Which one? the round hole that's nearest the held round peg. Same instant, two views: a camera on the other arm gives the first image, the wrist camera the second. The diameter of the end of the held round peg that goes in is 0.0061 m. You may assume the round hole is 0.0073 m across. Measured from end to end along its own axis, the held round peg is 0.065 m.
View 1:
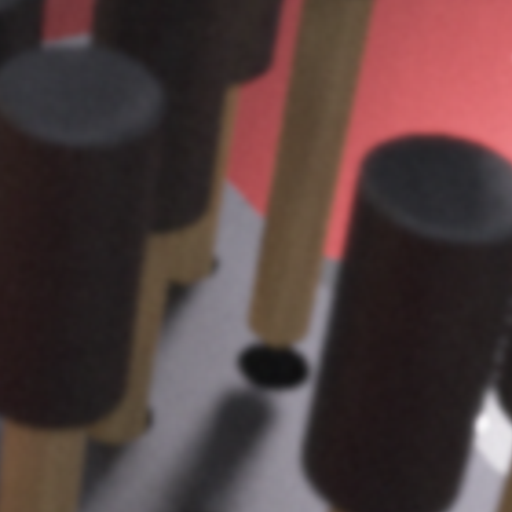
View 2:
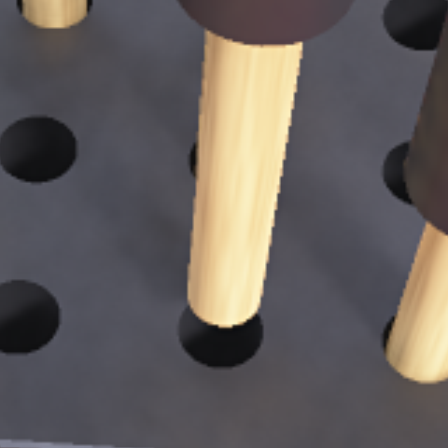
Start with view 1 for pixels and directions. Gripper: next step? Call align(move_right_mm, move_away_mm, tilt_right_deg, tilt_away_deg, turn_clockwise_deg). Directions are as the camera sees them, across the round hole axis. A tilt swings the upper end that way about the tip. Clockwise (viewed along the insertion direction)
align(0.3, 0.4, 0, 0, 0)
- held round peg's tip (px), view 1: (278, 324)
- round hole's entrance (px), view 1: (273, 366)
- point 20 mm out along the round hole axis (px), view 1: (305, 198)
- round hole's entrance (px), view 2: (220, 330)
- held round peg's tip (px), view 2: (224, 294)
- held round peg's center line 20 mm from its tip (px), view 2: (241, 154)
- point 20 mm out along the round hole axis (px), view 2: (236, 201)
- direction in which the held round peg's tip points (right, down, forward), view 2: [0.00, 0.44, 0.90]
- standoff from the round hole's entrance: 5.4 mm
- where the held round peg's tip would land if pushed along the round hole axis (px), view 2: (220, 325)
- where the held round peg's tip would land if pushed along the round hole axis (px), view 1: (269, 367)
